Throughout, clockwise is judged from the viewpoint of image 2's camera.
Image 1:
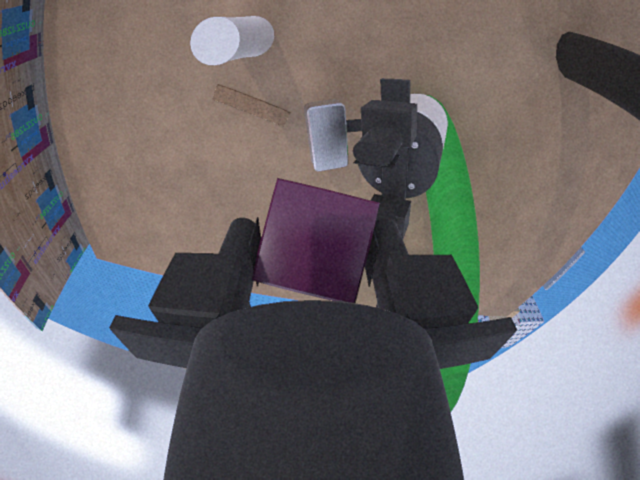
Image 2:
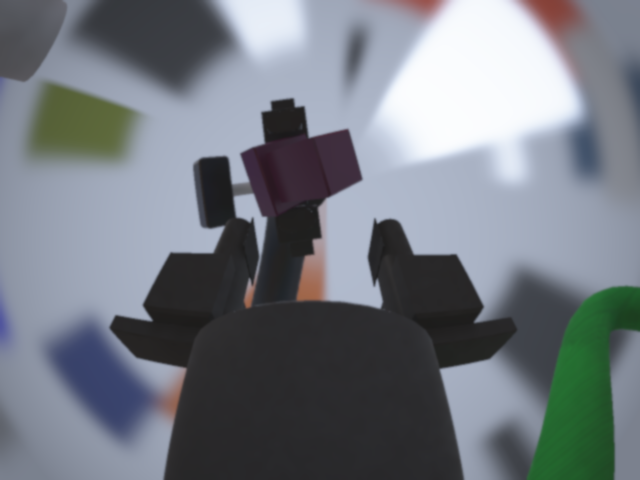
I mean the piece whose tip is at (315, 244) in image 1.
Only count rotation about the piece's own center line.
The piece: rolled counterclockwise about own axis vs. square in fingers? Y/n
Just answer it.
Yes
